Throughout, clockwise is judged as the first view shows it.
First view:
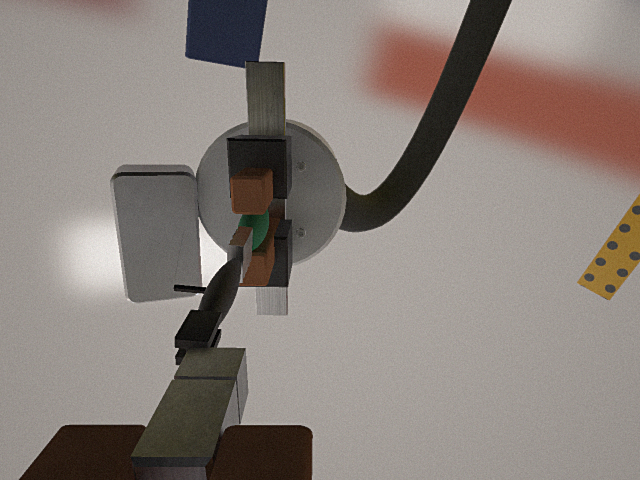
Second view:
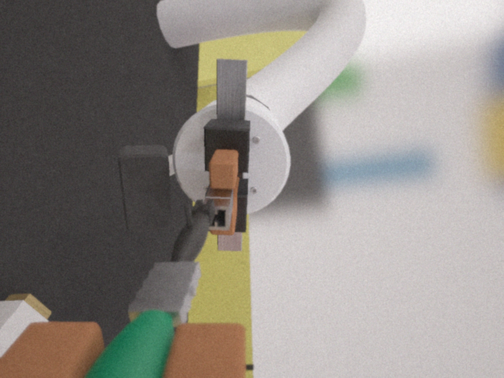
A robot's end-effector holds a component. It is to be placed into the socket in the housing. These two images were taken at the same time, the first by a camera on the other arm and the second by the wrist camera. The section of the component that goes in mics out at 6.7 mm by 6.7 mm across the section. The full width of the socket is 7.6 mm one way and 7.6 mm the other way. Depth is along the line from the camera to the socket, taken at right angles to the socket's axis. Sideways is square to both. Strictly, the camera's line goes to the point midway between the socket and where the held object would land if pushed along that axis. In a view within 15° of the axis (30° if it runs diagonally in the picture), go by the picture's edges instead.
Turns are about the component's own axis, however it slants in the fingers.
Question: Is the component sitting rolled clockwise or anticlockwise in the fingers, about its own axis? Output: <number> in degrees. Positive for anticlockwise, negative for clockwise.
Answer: -5
